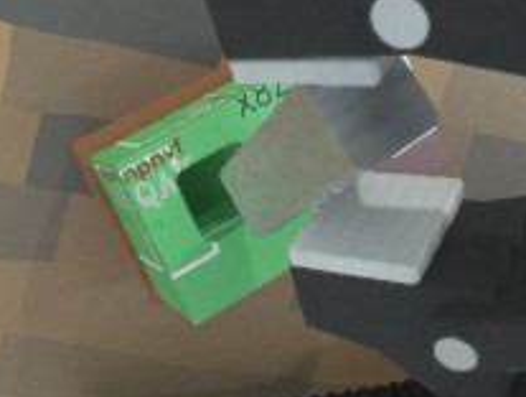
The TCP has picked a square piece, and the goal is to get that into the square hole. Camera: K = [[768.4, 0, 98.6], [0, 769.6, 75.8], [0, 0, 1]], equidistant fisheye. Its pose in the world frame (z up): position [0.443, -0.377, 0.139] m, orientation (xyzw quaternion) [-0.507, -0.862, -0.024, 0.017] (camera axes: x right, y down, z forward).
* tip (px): (270, 187)
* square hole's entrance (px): (223, 191)
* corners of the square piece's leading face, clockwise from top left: (215, 171), (281, 135), (322, 203), (257, 242)
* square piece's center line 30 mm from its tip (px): (361, 109)
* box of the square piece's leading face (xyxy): [215, 135, 322, 242]
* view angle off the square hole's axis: 22 degrees
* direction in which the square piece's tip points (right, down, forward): [-0.08, 0.37, 0.92]
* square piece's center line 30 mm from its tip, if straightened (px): (401, 212)
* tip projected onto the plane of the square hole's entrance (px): (240, 181)
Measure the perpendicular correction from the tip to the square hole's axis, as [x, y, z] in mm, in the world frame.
[2.3, -1.6, 0.5]
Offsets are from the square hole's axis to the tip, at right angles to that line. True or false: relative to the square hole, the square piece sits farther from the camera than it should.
True
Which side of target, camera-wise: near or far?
Far.
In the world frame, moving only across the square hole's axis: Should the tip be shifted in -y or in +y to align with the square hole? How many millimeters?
-y, 2 mm
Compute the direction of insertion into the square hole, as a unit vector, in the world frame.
[0.14, -0.10, -0.98]
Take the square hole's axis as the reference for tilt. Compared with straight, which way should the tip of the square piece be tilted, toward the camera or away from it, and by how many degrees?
Toward the camera, 11°
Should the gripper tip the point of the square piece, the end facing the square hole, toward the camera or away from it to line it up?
Toward the camera
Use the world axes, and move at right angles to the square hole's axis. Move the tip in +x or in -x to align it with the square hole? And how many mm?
+x, 2 mm
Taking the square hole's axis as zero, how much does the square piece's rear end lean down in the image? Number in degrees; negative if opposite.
-17
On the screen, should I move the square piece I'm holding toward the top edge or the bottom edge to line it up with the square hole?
bottom
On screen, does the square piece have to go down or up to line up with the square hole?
Down
